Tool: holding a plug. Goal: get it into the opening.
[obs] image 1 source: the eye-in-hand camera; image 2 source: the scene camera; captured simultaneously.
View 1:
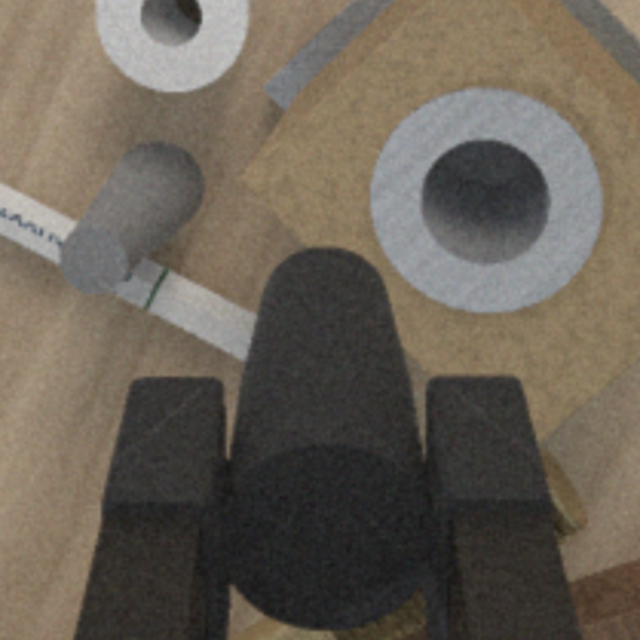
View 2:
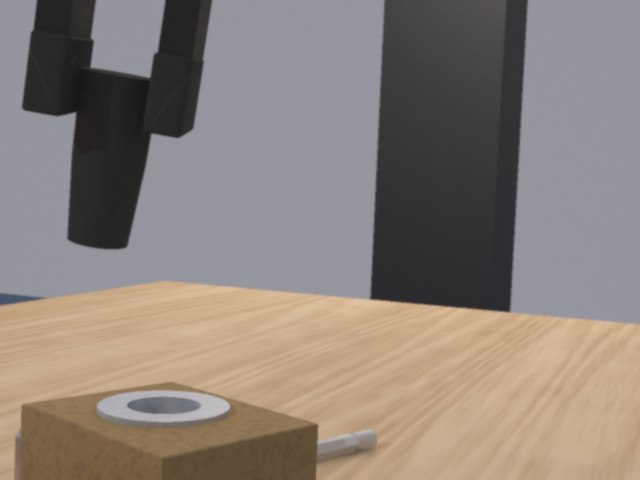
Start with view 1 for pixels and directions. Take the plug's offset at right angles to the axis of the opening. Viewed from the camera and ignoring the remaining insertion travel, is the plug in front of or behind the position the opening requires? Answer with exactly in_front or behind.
behind
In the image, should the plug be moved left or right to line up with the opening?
Right
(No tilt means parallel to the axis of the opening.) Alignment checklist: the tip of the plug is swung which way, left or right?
left
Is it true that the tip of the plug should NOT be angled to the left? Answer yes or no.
yes
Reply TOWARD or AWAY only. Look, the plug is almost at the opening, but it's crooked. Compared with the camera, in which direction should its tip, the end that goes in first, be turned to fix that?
AWAY
